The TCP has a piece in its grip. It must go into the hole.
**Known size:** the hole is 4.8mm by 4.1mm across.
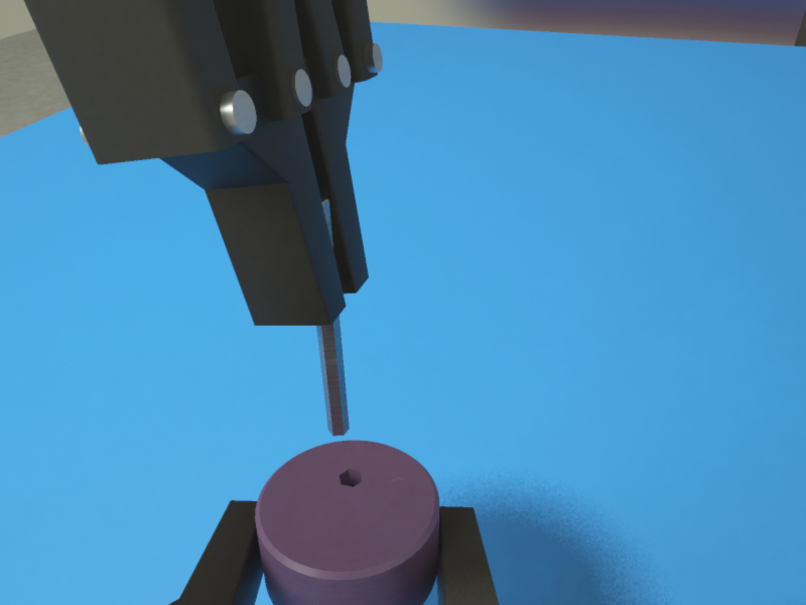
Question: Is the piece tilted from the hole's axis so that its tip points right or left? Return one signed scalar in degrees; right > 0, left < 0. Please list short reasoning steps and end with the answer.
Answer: Tip at [338, 430]
20 mm back along its center line: [330, 342]
If it were straight, that would be at [332, 339]
The difference has a component of 2.8 px left
At about 5.87 px/mm, that's 2.8 / 5.87 = 0.5 mm
Its back end leans asin(0.5 / 20) = 1° that way, so its tip points right
Final answer: 1

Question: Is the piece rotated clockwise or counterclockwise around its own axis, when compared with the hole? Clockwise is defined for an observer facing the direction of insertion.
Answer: counterclockwise

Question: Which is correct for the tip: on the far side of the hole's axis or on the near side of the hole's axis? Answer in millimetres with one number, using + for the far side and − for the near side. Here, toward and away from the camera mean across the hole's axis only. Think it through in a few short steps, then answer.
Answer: Tip at [338, 430], hole at [351, 477]
Gap along the axis ≈ 6.6 mm
Pushed straight in, it lands at [340, 457]
Its miss has a component of 21.7 px to the far side
Scale that way ≈ 3.72 px/mm
Offset = 21.7 / 3.72 = 5.8 mm
Final answer: 5.8

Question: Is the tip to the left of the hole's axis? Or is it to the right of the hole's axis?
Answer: left

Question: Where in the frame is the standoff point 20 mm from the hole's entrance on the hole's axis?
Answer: [345, 389]

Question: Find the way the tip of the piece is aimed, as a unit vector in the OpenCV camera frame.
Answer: [0.02, 0.85, 0.52]

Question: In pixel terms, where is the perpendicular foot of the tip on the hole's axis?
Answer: [349, 450]
